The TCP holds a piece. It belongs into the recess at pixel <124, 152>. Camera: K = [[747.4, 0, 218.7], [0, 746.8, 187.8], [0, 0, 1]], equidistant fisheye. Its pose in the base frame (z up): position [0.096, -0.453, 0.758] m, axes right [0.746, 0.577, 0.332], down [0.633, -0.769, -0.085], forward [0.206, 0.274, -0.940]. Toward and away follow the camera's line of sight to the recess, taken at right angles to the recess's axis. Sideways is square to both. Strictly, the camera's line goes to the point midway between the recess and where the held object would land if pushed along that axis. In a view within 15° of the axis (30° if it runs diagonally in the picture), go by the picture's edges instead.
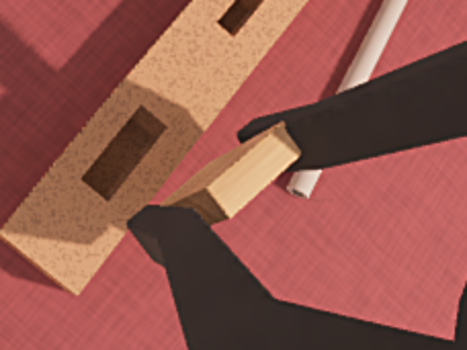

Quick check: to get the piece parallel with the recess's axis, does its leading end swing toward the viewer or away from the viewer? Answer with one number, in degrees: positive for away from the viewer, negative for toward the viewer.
7

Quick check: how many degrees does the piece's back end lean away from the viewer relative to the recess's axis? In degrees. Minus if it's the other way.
7

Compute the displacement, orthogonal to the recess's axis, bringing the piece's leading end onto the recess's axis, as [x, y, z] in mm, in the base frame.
[-18.9, 1.0, 0.0]

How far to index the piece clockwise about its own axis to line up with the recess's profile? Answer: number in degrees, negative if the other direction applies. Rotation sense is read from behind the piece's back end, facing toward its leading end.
-13

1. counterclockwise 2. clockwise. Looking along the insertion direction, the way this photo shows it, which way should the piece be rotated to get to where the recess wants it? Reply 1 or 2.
1

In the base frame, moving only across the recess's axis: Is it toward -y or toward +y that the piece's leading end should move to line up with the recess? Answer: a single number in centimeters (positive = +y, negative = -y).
0.1

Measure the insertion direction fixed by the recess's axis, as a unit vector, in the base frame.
[0.00, 0.00, -1.00]

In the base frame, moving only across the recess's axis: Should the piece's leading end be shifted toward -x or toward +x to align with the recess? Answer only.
-x

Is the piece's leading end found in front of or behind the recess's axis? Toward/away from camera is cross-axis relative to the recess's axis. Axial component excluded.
behind

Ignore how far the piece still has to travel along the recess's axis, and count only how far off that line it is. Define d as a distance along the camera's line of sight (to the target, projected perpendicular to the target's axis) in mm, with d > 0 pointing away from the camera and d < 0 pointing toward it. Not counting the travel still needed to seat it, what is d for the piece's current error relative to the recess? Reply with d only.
8
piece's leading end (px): (187, 201)
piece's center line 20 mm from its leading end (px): (221, 185)
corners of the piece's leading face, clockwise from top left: (142, 218), (210, 161), (228, 186), (162, 243)
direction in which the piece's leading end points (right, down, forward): [-0.41, 0.20, 0.89]

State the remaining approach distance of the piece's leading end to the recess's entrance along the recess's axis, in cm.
Can't tell exactly from nearly end-on: about 0 to 1.7 cm. A side view would help.
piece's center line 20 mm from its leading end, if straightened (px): (213, 195)
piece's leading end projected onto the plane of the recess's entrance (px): (179, 203)
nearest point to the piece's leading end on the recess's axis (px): (130, 149)
